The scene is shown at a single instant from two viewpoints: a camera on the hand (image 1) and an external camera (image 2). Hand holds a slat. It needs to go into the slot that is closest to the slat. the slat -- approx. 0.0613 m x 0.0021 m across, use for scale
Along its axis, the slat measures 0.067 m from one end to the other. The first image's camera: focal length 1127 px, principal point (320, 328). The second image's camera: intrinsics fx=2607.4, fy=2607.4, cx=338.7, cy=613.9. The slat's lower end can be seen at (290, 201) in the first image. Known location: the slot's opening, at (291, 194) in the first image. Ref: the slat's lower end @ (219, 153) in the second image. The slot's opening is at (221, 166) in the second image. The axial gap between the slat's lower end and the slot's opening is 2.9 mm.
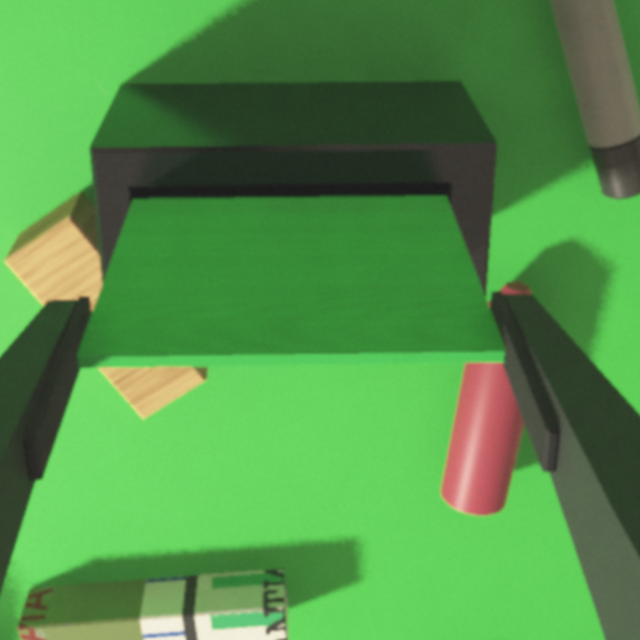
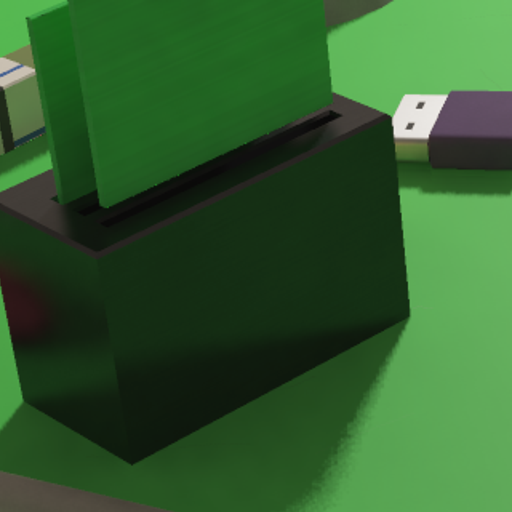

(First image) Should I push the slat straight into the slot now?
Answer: Yes. It's lined up and straight, so guide it straight in.
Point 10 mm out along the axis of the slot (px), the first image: (291, 212)
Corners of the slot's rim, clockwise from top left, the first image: (132, 188), (448, 185), (447, 201), (133, 204)
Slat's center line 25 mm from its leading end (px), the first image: (290, 249)
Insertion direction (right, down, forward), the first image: [-0.03, -0.45, 0.89]
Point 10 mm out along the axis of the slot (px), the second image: (216, 123)
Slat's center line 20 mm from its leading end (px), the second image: (208, 64)
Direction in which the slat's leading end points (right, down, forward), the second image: [0.09, 0.80, 0.59]
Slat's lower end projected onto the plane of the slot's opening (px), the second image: (221, 165)
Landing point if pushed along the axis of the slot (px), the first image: (290, 196)
